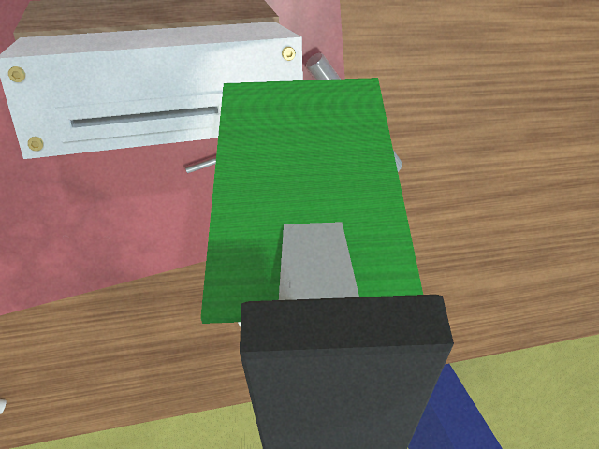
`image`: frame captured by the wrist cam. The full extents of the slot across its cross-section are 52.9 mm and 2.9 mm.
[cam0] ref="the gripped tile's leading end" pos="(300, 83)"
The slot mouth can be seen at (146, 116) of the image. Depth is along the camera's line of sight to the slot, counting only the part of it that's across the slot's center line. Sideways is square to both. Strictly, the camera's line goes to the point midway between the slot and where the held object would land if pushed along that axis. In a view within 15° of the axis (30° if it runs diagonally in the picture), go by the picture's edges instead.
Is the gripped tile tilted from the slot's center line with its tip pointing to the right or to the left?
right
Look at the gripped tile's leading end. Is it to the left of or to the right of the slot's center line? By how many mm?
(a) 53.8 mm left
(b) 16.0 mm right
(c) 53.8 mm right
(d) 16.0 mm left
c
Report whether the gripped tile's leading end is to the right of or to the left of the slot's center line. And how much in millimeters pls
53.8 mm right
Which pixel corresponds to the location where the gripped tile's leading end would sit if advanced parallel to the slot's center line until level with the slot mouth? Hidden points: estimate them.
(283, 68)
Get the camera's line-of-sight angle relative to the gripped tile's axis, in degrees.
36
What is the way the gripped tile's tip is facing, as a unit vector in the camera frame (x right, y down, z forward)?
[-0.03, -0.77, 0.64]
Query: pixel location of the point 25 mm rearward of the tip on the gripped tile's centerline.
(303, 131)
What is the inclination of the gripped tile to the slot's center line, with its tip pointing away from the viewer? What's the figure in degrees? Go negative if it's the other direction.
-17
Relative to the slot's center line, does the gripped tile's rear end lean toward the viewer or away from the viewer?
away
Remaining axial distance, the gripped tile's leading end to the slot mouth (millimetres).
24.9 mm
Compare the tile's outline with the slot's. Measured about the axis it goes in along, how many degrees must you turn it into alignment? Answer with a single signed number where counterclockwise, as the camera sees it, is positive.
-3 degrees
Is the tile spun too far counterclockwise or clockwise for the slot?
Counterclockwise
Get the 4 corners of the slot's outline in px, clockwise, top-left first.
(70, 120), (217, 106), (218, 113), (71, 128)
